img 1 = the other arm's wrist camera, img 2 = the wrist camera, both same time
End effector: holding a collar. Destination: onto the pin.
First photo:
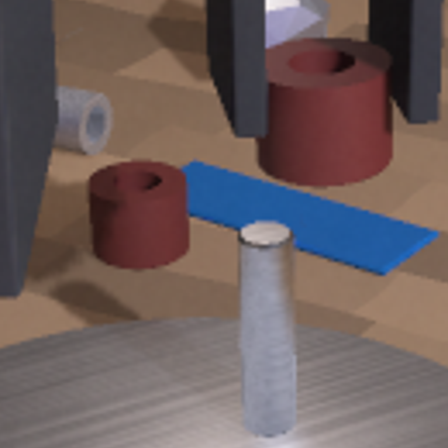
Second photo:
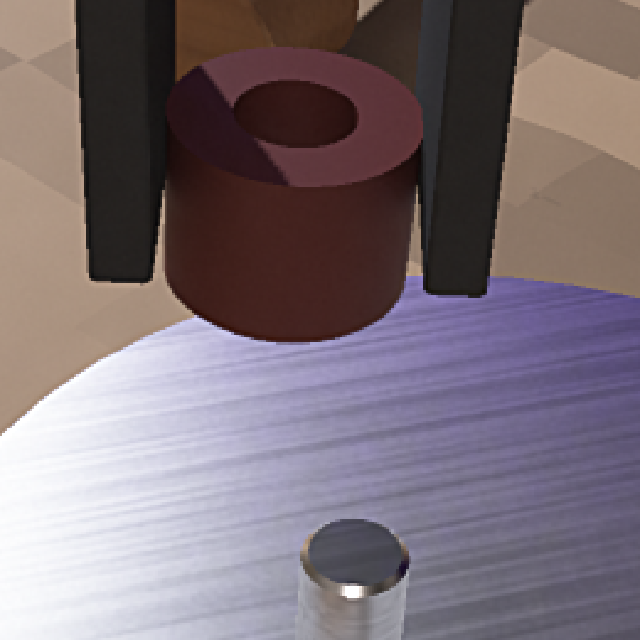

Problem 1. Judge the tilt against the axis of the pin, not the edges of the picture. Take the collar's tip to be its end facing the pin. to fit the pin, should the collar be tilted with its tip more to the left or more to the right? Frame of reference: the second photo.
right
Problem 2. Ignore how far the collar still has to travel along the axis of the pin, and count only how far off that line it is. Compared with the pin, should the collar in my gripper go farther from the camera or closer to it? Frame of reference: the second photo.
It should go closer to the camera.
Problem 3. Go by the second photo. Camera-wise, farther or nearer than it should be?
Farther
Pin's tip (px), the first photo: (265, 232)
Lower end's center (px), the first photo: (324, 159)
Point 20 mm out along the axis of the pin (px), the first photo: (262, 89)
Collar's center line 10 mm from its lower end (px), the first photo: (322, 81)
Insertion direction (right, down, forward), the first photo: [0.00, 0.84, 0.54]
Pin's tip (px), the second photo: (355, 551)
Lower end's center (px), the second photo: (285, 269)
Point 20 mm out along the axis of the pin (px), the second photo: (373, 323)
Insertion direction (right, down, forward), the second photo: [-0.05, 0.75, 0.65]
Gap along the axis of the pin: 15.1 mm
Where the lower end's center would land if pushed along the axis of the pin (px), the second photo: (278, 435)
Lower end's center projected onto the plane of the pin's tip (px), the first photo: (324, 269)
